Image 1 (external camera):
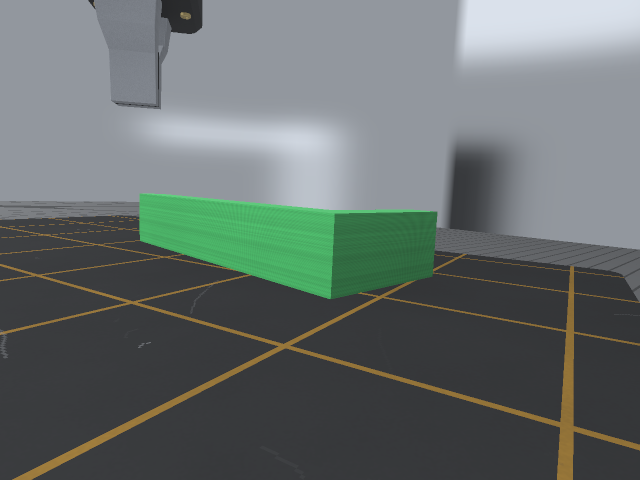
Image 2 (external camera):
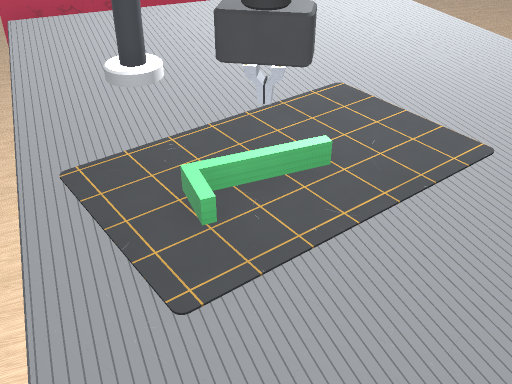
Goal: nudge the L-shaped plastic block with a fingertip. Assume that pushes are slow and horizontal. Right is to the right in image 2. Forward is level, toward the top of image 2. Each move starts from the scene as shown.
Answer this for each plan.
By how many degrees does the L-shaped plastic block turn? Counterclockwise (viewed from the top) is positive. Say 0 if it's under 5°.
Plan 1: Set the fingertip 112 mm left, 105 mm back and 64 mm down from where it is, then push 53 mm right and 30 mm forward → 0
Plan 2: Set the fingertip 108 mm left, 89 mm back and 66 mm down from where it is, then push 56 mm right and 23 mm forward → 0
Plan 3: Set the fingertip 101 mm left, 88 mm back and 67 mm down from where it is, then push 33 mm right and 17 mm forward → 0
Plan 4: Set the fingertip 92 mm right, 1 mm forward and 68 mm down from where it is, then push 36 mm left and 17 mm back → 0
